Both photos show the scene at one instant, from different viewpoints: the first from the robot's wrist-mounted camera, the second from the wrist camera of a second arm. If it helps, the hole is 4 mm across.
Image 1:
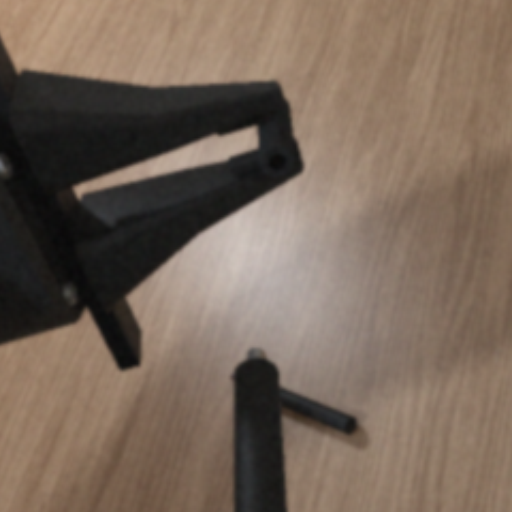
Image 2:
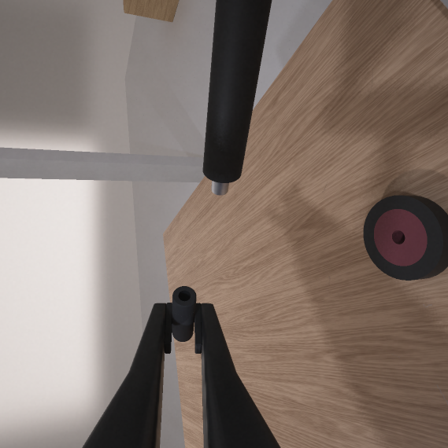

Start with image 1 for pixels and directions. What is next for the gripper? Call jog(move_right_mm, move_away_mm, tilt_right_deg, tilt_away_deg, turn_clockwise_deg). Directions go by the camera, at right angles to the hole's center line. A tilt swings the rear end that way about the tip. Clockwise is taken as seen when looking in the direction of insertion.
jog(6.1, -7.5, 0, 0, 0)
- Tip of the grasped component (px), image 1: [255, 354]
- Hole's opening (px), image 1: [277, 161]
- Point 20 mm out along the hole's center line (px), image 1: [282, 214]
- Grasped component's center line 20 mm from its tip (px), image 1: [258, 444]
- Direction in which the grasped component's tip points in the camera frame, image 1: [-0.04, -0.61, 0.79]
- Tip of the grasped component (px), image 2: [219, 190]
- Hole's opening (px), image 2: [184, 295]
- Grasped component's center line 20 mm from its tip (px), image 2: [231, 97]
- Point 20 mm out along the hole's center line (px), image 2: [186, 256]
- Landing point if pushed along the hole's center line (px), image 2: [203, 317]
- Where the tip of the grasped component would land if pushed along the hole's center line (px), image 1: [250, 193]
